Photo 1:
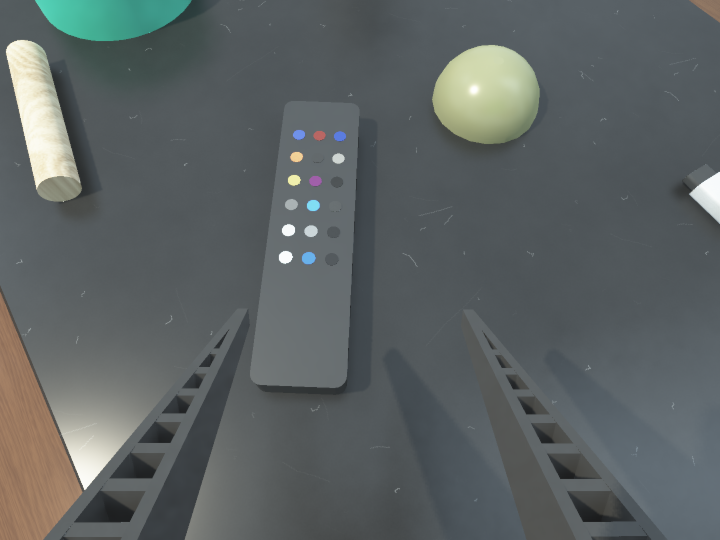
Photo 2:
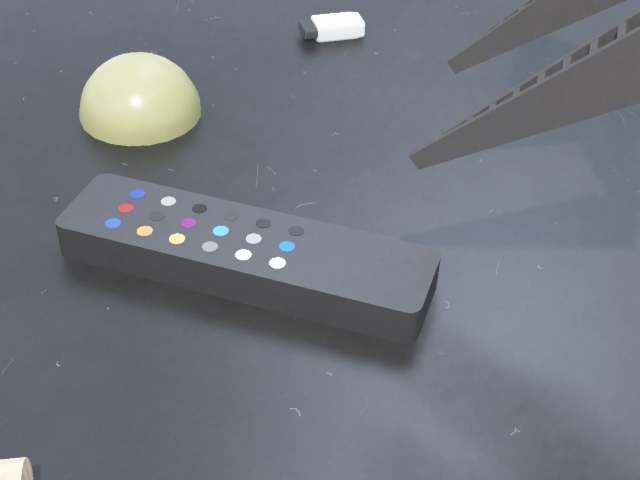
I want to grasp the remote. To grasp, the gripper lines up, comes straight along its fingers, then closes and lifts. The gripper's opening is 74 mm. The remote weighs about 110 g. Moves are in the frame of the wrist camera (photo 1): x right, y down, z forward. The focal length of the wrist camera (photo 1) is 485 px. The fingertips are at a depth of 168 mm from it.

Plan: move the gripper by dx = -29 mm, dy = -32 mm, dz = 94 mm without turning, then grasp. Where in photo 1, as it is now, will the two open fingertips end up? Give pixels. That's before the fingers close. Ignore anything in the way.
[234, 239] and [371, 241]

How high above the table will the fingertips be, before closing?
12 mm

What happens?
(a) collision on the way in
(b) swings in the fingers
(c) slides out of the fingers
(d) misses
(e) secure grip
e

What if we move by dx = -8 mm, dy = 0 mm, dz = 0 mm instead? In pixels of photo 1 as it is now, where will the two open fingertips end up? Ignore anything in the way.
[226, 316] and [439, 317]

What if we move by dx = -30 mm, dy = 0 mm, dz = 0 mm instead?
[162, 316] and [376, 317]
